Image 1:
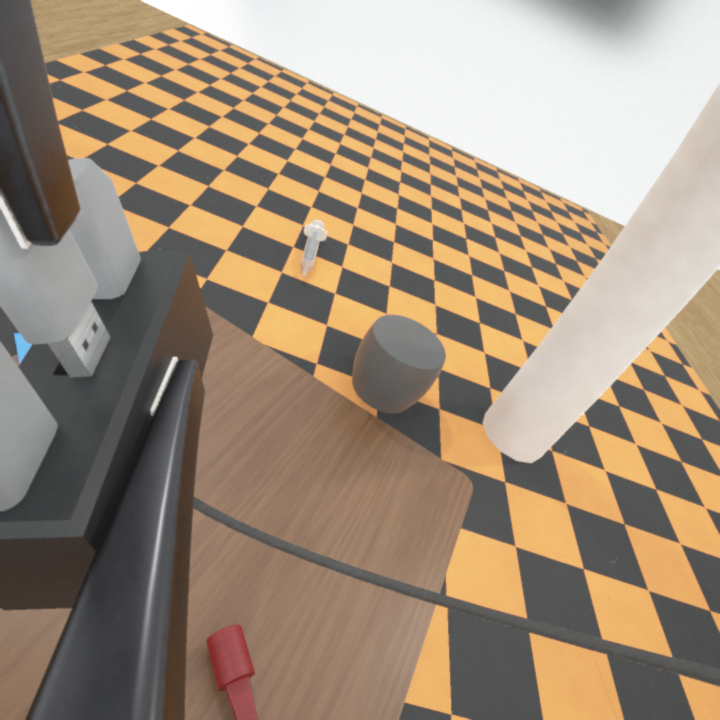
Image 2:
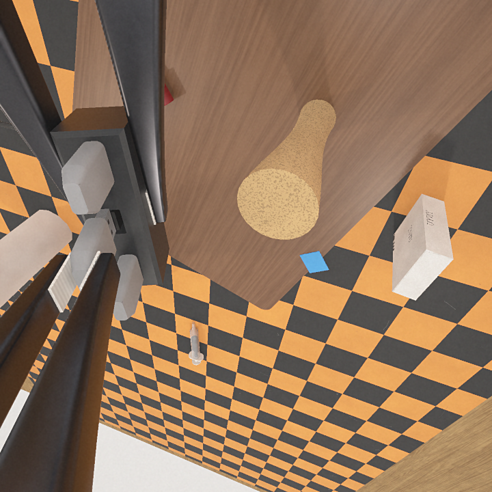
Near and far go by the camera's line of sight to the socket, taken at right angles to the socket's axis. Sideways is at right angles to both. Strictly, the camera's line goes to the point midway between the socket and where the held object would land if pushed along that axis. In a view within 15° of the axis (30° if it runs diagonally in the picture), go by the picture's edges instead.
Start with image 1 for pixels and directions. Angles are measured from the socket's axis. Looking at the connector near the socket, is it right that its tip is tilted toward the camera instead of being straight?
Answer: Yes
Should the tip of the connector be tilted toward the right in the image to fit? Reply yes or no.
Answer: no
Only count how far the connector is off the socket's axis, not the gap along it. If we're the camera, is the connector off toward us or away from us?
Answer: toward us
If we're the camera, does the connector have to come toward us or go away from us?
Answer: away from us
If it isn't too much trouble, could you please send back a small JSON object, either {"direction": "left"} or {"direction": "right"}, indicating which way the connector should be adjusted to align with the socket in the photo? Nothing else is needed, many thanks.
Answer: {"direction": "left"}
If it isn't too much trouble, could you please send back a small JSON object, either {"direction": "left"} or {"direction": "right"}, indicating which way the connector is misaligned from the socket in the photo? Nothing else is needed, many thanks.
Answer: {"direction": "right"}
